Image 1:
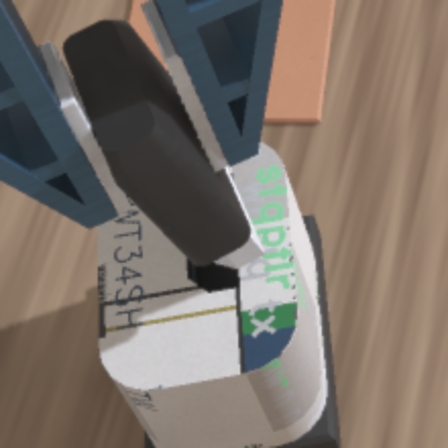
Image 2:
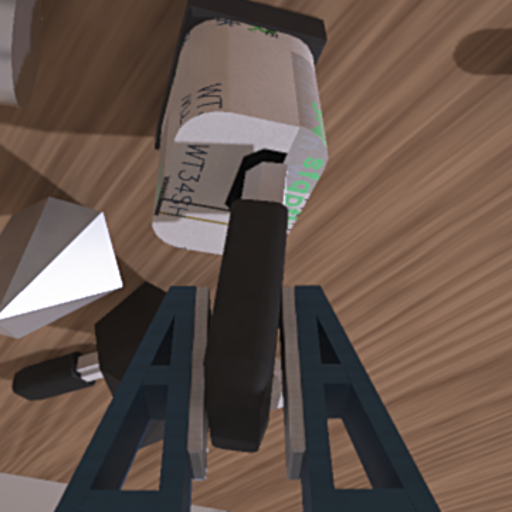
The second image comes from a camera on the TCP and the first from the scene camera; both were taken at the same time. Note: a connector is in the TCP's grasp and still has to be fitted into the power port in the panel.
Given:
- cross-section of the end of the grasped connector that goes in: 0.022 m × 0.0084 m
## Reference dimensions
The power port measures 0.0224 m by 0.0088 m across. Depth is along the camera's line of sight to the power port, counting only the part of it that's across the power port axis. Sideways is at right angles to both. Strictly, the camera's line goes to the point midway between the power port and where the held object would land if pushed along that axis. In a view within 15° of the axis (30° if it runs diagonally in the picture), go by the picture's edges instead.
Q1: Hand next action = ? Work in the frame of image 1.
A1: Swing the connector's back end 8 deg to the right, pivoting on its leading end. Twist it 17 deg clockwise, as seen from its back end. Move the connector 2.7 mm to the left. Then slide it straight in.
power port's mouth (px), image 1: (211, 233)
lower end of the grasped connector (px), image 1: (220, 214)
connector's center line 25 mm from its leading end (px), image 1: (169, 155)
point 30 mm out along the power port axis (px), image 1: (172, 146)
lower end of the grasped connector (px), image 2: (265, 196)
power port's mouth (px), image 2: (252, 184)
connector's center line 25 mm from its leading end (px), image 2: (252, 296)
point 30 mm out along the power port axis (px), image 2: (257, 300)
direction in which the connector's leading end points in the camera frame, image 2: [0.13, -0.78, 0.61]
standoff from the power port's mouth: 4.0 mm
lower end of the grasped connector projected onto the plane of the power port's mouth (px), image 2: (264, 183)
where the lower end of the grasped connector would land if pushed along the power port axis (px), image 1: (225, 225)
